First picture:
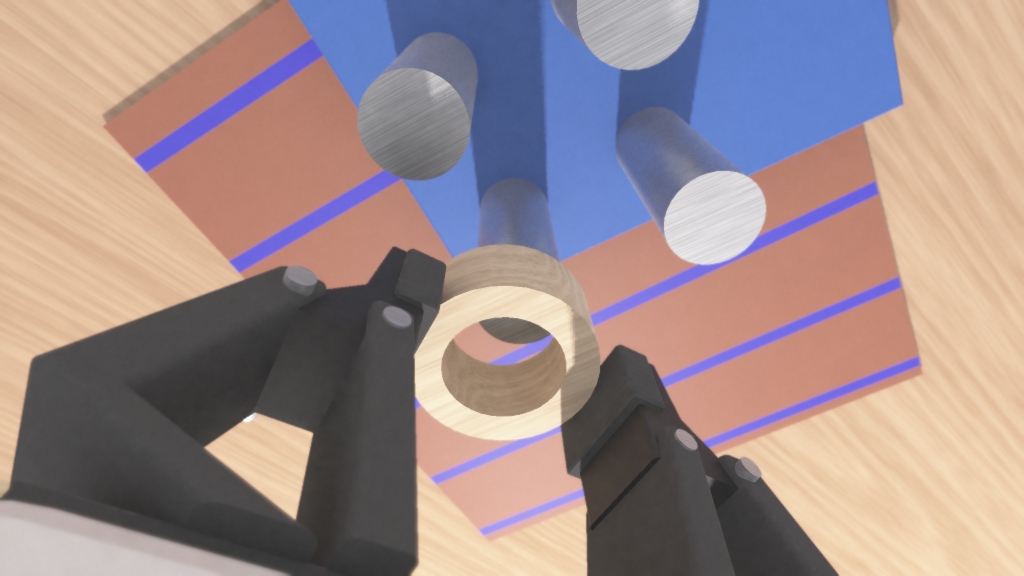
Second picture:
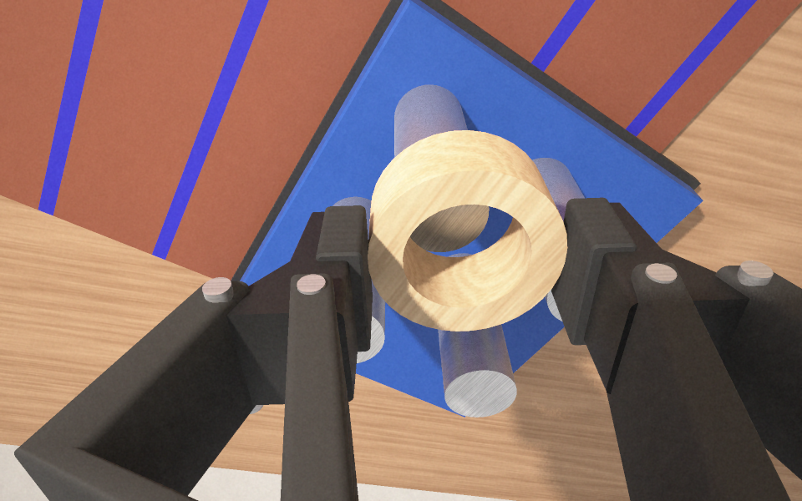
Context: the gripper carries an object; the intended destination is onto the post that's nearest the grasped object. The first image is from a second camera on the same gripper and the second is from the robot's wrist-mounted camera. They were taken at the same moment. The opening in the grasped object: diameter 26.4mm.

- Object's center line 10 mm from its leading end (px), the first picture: (503, 345)
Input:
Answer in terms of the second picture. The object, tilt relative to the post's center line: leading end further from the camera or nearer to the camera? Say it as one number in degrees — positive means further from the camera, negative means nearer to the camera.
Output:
0
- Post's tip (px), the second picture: (441, 214)
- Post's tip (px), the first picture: (521, 306)
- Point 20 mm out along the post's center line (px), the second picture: (448, 264)
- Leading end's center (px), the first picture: (502, 320)
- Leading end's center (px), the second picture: (457, 211)
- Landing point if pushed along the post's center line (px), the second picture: (456, 202)
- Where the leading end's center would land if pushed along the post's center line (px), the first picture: (502, 310)
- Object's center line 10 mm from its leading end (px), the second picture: (462, 236)
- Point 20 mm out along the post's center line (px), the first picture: (524, 355)
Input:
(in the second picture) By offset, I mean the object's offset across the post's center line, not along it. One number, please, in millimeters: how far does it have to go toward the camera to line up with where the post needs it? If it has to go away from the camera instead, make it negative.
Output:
-2.7 mm
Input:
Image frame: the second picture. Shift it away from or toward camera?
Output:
Away
